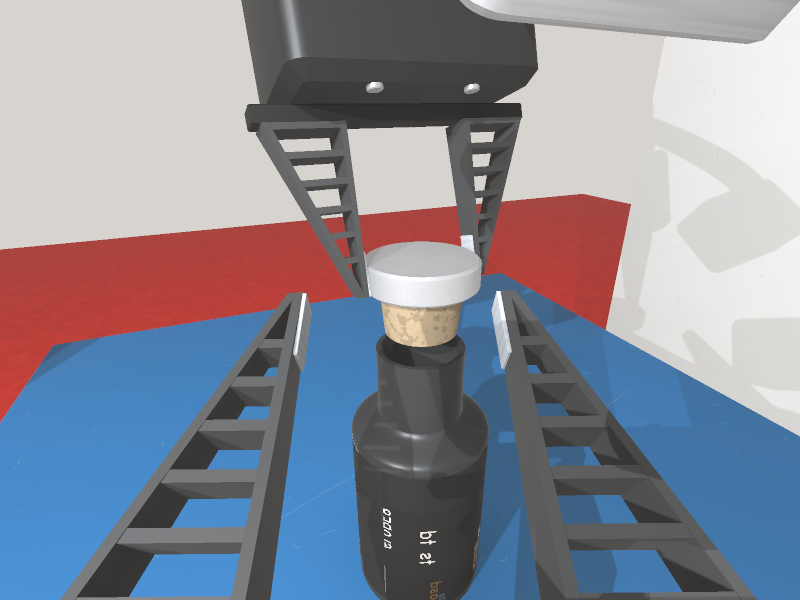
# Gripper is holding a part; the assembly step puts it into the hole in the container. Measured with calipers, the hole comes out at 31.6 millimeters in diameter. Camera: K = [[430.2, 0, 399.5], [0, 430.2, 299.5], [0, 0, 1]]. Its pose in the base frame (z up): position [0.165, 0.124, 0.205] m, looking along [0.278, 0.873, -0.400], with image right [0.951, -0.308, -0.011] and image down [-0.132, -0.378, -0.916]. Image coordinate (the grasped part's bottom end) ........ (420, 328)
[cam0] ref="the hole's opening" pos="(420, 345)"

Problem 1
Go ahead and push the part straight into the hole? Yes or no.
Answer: Yes. It's lined up and straight, so guide it straight in.
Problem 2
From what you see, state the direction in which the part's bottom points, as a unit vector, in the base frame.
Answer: [0.00, 0.00, -1.00]
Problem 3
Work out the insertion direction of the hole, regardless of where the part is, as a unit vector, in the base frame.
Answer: [0.00, 0.00, -1.00]
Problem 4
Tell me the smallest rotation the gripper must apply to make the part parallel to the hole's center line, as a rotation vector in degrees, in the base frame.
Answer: [0, 0, 0]
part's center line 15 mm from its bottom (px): (421, 293)
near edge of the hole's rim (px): (420, 367)
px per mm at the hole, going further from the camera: 1.3
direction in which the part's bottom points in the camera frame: [0.01, 0.92, 0.40]
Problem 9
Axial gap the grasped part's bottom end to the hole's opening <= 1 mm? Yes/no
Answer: no
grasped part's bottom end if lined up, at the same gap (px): (420, 328)
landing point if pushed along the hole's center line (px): (420, 345)
